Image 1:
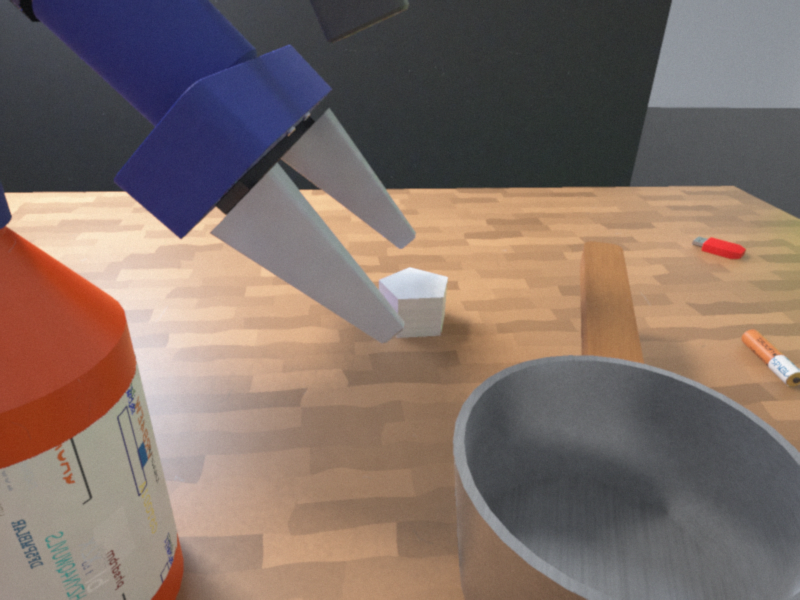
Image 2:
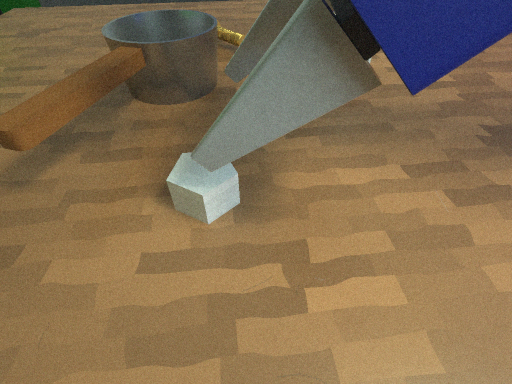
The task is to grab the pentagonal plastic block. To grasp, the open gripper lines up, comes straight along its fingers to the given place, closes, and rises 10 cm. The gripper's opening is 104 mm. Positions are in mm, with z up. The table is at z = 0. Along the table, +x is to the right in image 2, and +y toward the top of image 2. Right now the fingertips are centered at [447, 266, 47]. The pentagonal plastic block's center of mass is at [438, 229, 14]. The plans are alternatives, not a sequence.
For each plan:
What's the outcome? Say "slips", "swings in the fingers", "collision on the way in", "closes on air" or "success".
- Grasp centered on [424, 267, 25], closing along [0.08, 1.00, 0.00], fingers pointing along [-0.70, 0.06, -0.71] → collision on the way in
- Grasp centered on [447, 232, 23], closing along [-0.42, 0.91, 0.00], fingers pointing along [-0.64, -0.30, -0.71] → success
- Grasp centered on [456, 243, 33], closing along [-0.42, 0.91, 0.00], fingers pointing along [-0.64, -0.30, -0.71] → closes on air
